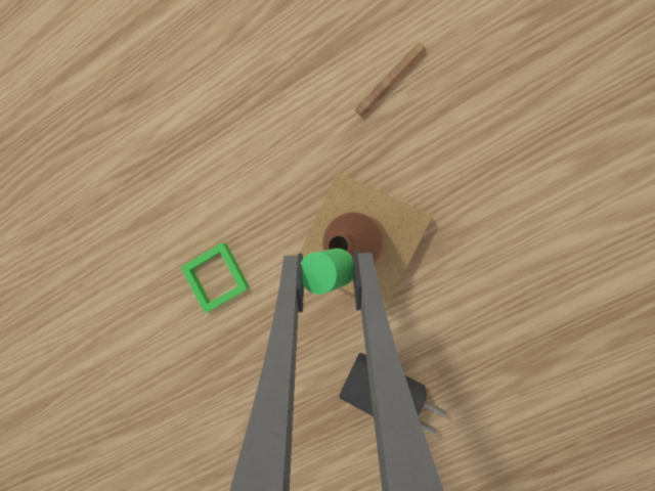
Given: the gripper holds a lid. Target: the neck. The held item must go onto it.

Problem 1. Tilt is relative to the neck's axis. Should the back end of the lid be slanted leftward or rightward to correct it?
It should be slanted rightward.
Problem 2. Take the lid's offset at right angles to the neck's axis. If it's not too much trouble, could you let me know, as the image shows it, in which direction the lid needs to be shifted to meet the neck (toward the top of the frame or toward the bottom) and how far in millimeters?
Toward the top of the frame, 8.8 mm
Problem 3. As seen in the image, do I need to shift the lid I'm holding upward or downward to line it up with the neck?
upward
